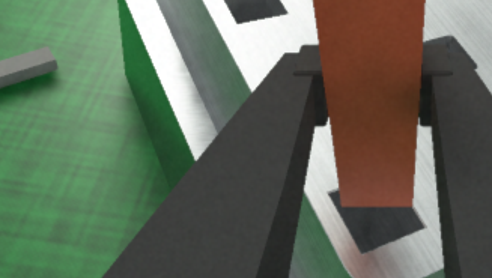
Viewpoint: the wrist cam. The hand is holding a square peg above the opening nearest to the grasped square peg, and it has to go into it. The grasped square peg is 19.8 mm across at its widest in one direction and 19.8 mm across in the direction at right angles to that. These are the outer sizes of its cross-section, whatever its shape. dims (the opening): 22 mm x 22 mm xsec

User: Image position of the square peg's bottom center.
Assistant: [377, 174]
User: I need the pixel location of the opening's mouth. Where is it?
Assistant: [376, 209]
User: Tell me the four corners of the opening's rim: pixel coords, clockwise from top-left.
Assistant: [328, 192], [390, 170], [425, 226], [362, 253]
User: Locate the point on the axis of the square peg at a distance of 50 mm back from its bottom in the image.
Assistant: [373, 71]
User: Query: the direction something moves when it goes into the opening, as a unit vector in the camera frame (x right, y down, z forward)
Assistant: [-0.21, 0.69, 0.69]
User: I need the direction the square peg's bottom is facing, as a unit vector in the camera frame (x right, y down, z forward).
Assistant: [0.00, 0.60, 0.80]
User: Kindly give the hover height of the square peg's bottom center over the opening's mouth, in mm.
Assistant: 16.0 mm
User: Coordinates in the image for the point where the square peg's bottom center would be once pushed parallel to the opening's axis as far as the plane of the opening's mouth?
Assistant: [367, 205]
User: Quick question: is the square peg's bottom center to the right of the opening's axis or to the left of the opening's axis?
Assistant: left
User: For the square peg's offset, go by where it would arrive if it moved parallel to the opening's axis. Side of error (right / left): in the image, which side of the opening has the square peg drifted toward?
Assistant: Left
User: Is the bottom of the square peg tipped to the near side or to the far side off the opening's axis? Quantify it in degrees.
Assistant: far side, 11°
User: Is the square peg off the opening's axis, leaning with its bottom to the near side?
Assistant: no
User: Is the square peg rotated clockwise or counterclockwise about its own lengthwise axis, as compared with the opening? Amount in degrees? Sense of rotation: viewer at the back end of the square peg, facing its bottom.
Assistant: clockwise, 29°
